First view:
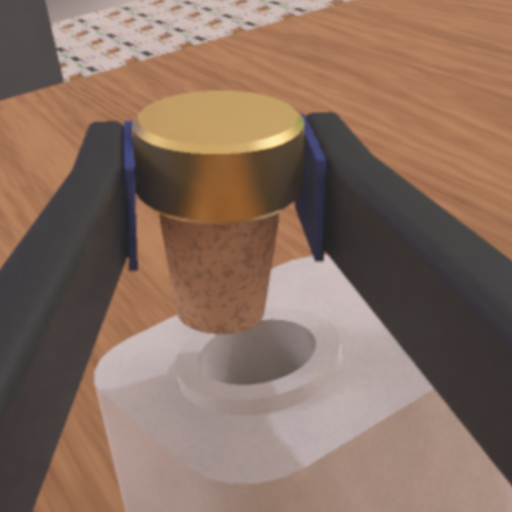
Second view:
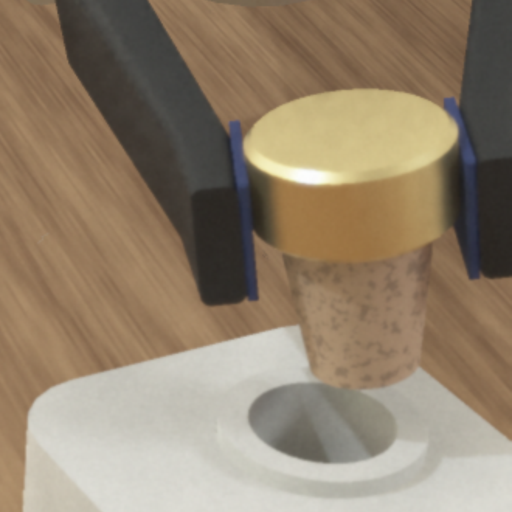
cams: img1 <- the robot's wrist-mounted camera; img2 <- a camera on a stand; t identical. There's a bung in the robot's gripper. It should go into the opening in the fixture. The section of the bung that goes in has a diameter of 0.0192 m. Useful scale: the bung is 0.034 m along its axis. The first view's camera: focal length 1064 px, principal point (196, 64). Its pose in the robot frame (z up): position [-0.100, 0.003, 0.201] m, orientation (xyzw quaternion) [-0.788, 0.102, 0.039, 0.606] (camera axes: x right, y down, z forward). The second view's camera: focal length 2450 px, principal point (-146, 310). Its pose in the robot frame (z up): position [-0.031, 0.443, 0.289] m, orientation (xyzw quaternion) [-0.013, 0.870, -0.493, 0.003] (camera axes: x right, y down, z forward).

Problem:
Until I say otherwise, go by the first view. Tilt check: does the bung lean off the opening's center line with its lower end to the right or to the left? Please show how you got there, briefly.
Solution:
Lower end at (220, 310)
30 mm back along its center line: (218, 142)
If it were straight, that would be at (186, 143)
The difference has a component of 31.0 px to the right
At about 6.32 px/mm, that's 31.0 / 6.32 = 4.9 mm
Its back end leans asin(4.9 / 30) = 9° that way, so its lower end points to the left
Final answer: Left
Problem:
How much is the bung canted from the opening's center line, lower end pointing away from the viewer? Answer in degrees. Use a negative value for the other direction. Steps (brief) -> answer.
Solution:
If it were straight, the bung would be seen about 62° from end-on
It's seen about 60° from end-on
Its back end leans 62 - 60 = 2° toward the viewer, so its lower end points away from the viewer
Final answer: 2
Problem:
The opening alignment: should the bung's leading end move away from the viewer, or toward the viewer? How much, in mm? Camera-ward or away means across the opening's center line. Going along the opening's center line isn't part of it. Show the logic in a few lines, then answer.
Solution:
The first view: lower end at (220, 310), opening at (257, 350)
The second view: lower end at (364, 361), opening at (322, 422)
Let g be the gap along the axis, d the offset away from the first view's camera, and s the offset to the right in the first view
s ≈ -4.7 mm
In the first view it looks 7.4 mm out along the axis: 0.86 g + 0.51 d + 0.01 s = 7.4
In the second view it looks 8.7 mm out along the axis: 0.84 g - 0.54 d - 0.08 s = 8.7
Solving: g = 9.3 mm, d = -1.0 mm
Final answer: Away, 1.0 mm
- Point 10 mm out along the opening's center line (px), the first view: (246, 298)
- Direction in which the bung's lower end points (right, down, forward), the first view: [0.02, 0.96, 0.29]
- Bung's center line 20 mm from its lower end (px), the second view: (355, 229)
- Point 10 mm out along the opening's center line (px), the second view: (330, 359)
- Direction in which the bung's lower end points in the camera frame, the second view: [0.15, 0.87, 0.46]
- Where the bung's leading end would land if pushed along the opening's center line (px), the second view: (356, 419)
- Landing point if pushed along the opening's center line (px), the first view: (230, 359)
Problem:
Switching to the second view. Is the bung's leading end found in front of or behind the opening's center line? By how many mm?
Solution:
Behind, 1.8 mm
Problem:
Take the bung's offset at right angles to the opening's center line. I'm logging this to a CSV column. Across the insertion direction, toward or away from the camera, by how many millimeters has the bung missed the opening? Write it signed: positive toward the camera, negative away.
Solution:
-1.8
